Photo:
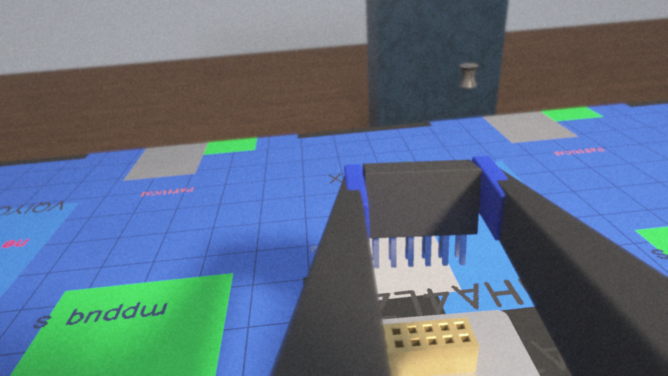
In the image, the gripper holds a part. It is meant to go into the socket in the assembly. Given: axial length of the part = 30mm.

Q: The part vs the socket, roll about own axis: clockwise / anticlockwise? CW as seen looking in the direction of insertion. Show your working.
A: Across its lower end, its midline runs from [373, 263] to [462, 260]
Matched to the socket, that would run from [373, 263] to [461, 259]
So it's rolled about 2° clockwise
Answer: clockwise

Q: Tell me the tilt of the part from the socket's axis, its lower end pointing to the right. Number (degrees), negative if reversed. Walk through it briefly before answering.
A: Lower end at [417, 261]
20 mm back along its center line: [418, 199]
If it were straight, that would be at [419, 204]
The difference has a component of 0.9 px to the left
At about 3.58 px/mm, that's 0.9 / 3.58 = 0.3 mm
Its back end leans asin(0.3 / 20) = 1° that way, so its lower end points to the right
Answer: 1

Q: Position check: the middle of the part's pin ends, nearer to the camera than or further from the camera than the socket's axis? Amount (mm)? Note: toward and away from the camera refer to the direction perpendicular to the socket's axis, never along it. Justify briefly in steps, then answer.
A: Lower end at [417, 261], socket at [422, 335]
Gap along the axis ≈ 22.8 mm
Pushed straight in, it lands at [415, 317]
Its miss has a component of 17.5 px further from the camera
Scale that way ≈ 2.35 px/mm
Offset = 17.5 / 2.35 = 7.4 mm
Answer: further, 7.4 mm

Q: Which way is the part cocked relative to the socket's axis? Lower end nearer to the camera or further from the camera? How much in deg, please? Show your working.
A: Lower end at [417, 261]
20 mm back along its center line: [418, 199]
If it were straight, that would be at [419, 204]
The difference has a component of 7.1 px further from the camera
At about 1.8 px/mm, that's 7.1 / 1.8 = 3.9 mm
Its back end leans asin(3.9 / 20) = 11° that way, so its lower end points nearer to the camera
Answer: nearer, 11 deg
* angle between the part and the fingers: 100 deg
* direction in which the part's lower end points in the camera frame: [0.04, 0.95, 0.30]
